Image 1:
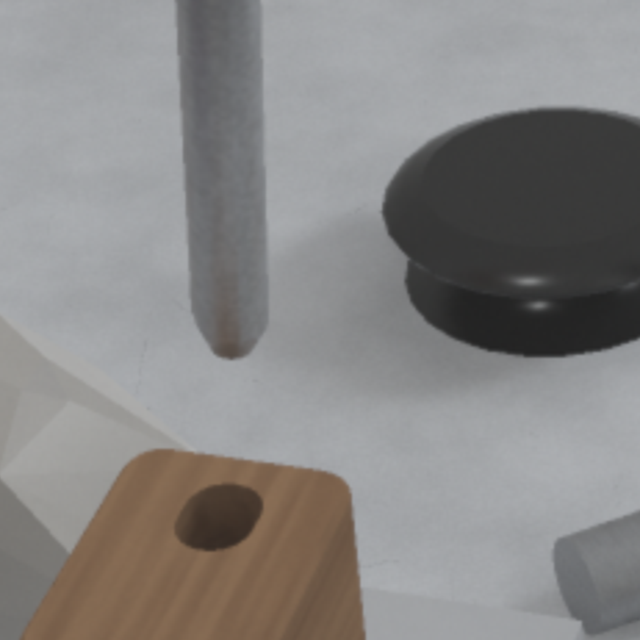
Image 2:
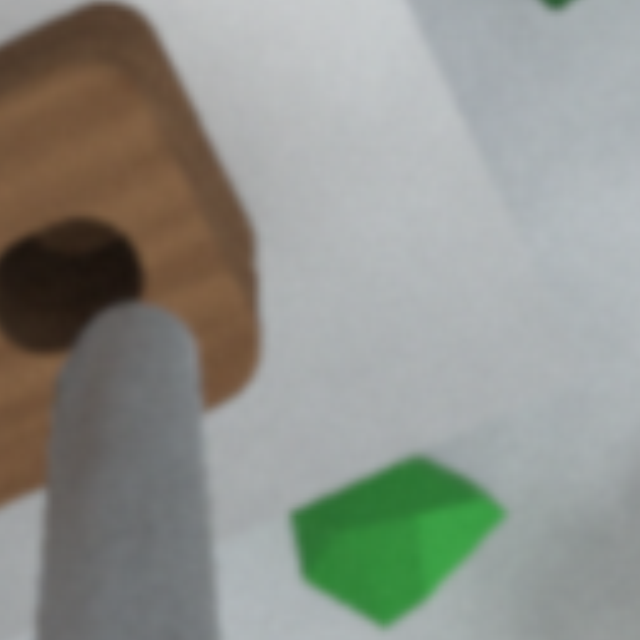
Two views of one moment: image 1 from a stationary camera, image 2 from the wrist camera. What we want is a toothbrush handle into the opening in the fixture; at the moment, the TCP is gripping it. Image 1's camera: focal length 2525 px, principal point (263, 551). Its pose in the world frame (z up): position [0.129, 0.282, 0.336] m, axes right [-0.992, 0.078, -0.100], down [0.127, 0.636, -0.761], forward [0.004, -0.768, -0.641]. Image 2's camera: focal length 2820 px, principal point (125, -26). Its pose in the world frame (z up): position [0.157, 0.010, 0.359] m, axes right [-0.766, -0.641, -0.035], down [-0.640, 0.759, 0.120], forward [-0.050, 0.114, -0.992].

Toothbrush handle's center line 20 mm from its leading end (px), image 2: (125, 467)
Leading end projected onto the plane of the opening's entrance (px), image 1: (251, 493)
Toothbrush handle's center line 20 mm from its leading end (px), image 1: (225, 190)
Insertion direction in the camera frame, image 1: [0.10, 0.76, 0.64]
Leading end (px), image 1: (230, 341)
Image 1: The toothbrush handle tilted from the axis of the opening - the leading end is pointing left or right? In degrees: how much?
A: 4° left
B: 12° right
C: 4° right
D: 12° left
A
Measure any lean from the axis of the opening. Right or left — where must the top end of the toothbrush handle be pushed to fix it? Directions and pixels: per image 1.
It must be pushed to the left.
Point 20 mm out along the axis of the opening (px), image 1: (198, 377)
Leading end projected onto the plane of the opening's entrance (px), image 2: (135, 285)
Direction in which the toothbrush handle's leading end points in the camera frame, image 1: [0.02, 0.75, 0.67]
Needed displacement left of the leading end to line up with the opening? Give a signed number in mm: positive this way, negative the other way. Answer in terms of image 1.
+4.1
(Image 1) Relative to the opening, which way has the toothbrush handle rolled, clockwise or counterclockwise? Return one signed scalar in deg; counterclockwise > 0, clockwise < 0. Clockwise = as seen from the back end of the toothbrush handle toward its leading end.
+32
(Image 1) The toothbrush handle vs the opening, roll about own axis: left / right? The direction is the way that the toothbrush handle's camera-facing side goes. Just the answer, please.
Right
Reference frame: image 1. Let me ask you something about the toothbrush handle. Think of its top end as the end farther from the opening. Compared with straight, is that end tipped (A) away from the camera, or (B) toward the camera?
B
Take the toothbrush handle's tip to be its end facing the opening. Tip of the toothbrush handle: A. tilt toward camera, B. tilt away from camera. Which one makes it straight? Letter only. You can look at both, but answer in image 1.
A
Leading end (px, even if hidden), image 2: (125, 358)
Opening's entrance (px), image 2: (64, 286)
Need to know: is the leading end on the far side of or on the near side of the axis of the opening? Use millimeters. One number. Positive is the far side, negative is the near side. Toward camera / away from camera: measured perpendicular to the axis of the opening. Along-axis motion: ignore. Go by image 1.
+3.5
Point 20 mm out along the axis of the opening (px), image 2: (47, 353)
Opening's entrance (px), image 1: (218, 516)
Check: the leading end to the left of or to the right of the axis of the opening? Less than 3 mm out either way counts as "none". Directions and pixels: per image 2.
Right
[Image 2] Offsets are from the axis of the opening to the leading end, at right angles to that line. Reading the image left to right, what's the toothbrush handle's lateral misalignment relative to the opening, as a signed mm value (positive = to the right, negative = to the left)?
+5.3 mm
